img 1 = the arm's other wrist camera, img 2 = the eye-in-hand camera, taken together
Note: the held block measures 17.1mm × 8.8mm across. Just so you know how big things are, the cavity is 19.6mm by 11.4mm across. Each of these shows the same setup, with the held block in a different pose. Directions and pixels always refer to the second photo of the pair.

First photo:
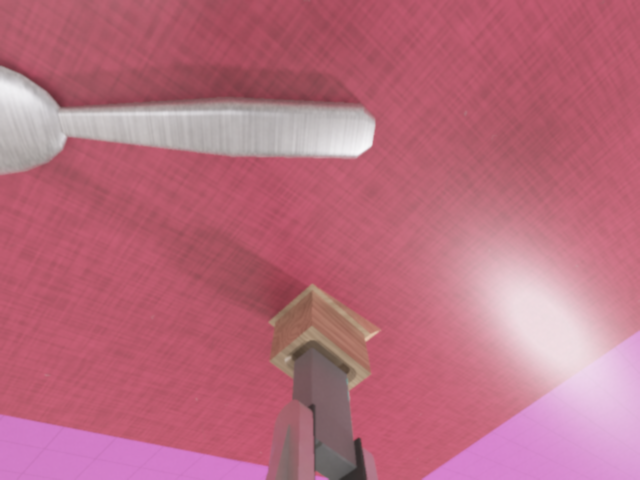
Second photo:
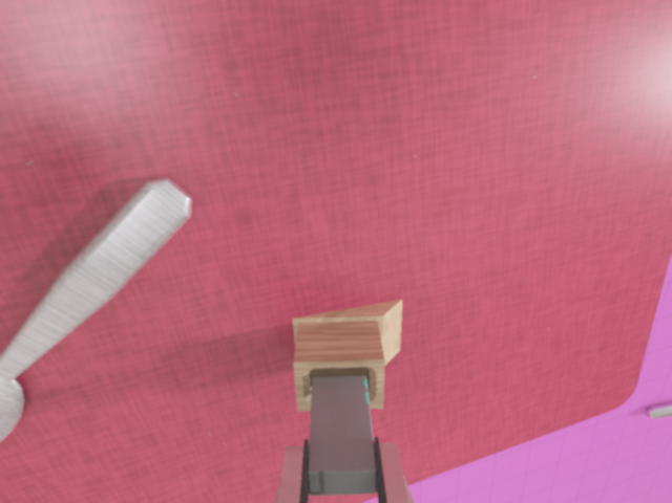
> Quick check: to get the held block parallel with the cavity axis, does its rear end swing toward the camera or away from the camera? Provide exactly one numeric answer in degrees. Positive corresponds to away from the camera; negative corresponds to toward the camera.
0.0
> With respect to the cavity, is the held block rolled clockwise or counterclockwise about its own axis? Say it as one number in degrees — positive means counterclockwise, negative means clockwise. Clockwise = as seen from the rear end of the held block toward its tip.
0.0
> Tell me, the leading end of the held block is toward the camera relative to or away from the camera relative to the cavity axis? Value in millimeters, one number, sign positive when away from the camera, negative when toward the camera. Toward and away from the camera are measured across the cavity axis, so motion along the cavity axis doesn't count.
0
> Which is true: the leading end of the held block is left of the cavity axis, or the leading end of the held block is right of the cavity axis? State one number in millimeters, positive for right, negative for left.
0
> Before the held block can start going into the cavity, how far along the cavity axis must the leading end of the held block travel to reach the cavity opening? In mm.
0 mm

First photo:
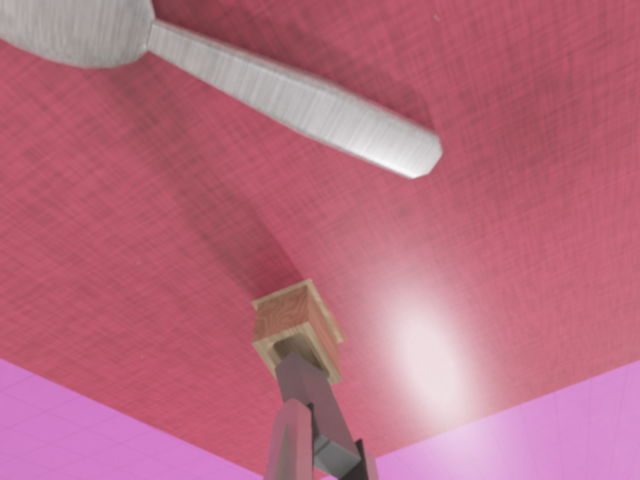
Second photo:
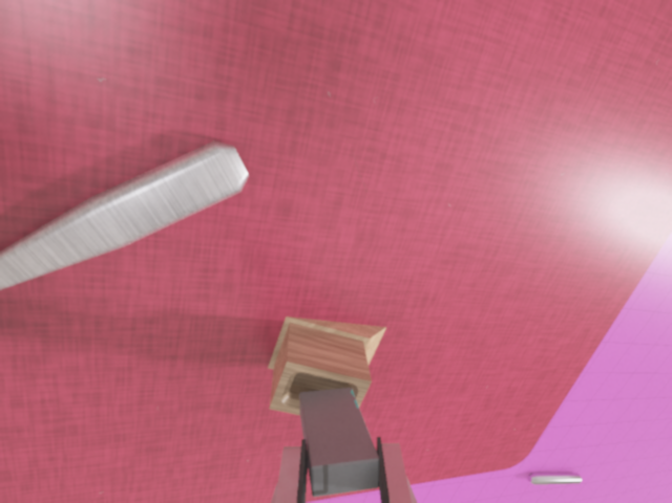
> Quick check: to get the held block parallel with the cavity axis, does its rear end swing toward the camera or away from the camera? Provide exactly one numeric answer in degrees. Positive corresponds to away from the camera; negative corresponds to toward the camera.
+11.7
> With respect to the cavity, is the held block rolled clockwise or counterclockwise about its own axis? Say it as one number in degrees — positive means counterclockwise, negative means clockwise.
+18.4
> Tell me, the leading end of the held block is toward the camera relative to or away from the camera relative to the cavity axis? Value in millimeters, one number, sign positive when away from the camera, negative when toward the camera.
+1
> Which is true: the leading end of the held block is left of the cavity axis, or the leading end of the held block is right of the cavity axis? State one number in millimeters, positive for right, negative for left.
+2
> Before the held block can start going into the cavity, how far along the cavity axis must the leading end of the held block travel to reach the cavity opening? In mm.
2 mm

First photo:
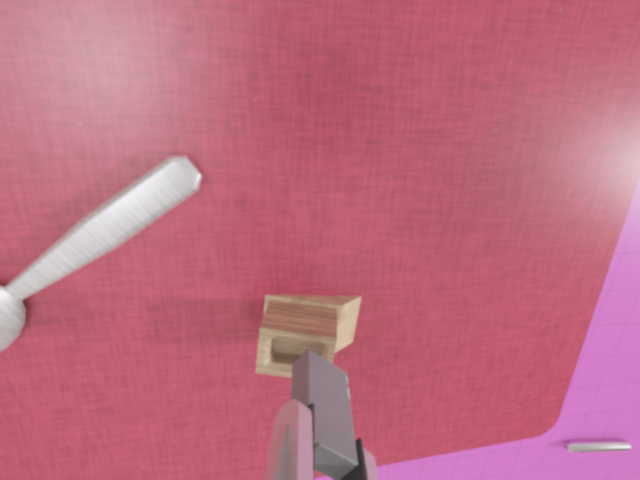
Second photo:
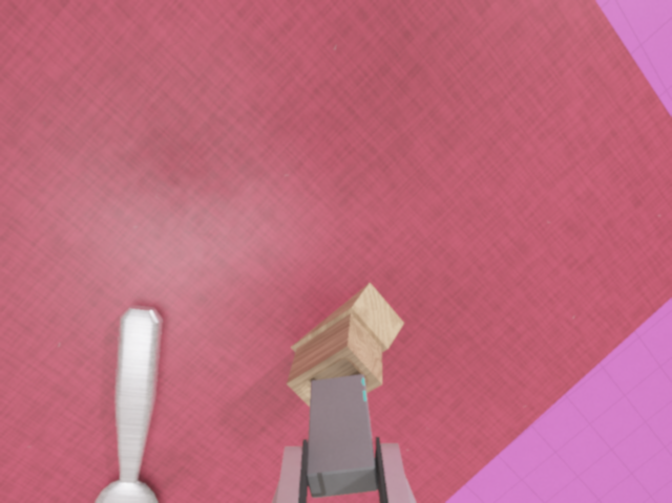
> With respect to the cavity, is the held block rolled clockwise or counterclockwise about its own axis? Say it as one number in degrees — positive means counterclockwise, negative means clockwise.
-31.0
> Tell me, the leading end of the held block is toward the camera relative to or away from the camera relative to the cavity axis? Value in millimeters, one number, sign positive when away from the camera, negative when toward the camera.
-11
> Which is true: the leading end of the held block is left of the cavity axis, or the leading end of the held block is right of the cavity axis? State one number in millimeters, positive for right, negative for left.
+2
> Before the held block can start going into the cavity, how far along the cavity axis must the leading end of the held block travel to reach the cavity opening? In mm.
14 mm

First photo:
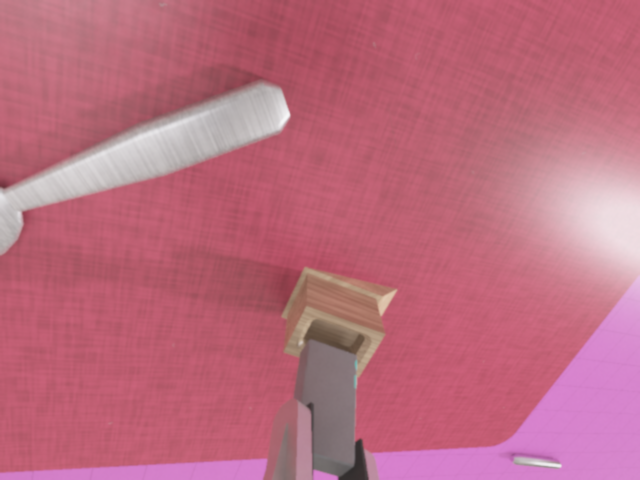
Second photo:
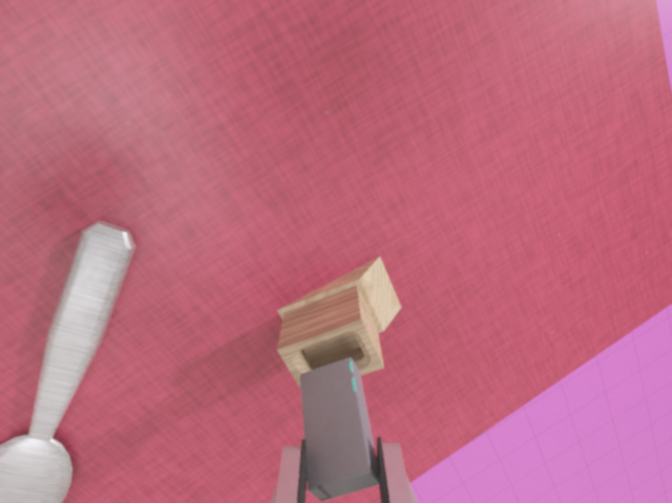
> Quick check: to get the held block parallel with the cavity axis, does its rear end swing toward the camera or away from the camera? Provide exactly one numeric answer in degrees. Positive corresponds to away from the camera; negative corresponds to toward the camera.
-14.2
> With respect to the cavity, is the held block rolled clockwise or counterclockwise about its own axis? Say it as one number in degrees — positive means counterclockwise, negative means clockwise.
-0.9
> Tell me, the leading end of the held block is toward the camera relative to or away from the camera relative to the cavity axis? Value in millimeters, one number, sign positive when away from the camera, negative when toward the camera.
+2
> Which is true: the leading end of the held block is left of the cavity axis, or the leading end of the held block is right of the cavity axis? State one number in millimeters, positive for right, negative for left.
0
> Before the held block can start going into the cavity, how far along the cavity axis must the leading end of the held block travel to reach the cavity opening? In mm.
4 mm

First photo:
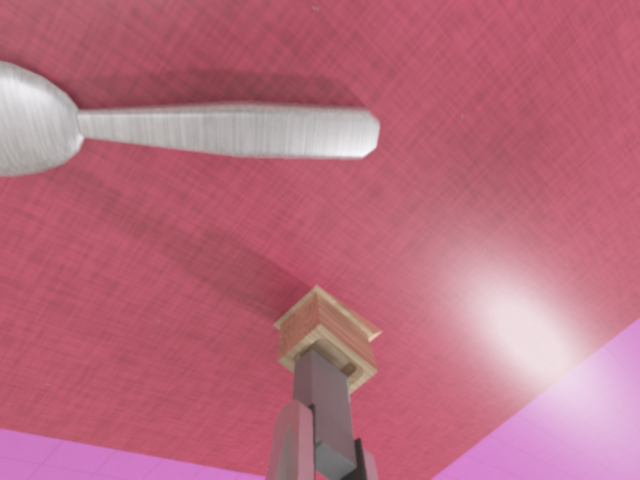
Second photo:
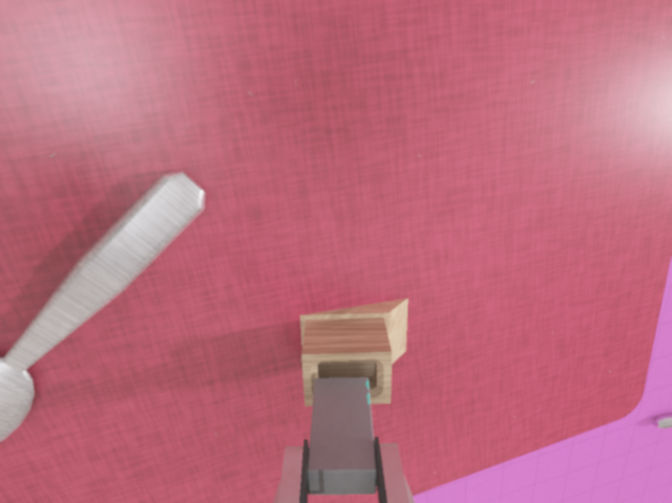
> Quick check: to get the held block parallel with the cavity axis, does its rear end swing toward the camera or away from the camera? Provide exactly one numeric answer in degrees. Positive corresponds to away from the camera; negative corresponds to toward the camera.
-2.4
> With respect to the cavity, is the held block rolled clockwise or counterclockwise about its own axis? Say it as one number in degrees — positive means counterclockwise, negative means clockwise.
0.0
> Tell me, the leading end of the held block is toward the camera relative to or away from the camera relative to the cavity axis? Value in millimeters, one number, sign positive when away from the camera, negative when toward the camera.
+2
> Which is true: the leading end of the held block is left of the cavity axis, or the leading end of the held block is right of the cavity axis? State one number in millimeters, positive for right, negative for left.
-2
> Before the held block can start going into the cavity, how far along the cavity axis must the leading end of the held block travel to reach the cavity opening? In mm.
2 mm
